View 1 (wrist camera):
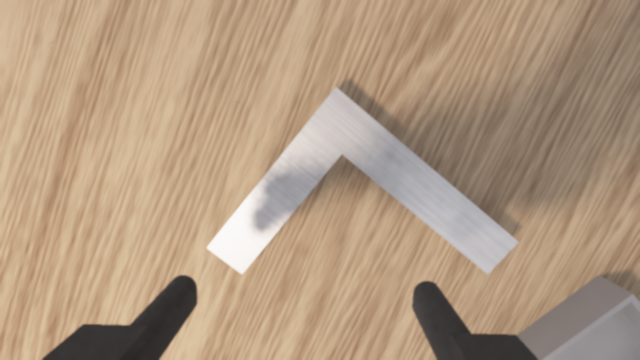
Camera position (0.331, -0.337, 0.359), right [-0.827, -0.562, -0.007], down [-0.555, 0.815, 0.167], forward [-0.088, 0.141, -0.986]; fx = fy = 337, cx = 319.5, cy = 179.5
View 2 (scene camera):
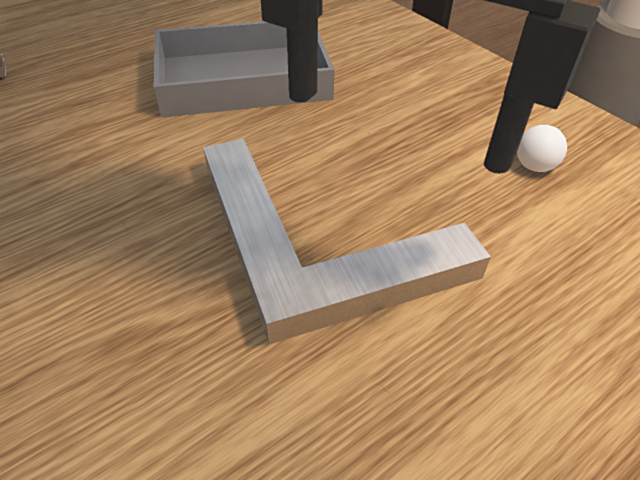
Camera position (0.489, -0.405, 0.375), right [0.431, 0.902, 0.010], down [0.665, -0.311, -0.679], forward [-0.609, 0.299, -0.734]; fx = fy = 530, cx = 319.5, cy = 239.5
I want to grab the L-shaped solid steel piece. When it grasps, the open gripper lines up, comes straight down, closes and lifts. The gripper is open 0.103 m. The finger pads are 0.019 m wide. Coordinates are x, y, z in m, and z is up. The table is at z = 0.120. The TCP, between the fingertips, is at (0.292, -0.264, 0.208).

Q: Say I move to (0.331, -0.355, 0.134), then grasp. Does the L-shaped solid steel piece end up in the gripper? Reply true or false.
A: false

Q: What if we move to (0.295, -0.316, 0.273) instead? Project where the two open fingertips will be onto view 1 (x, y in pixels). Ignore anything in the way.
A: (198, 260) and (581, 269)
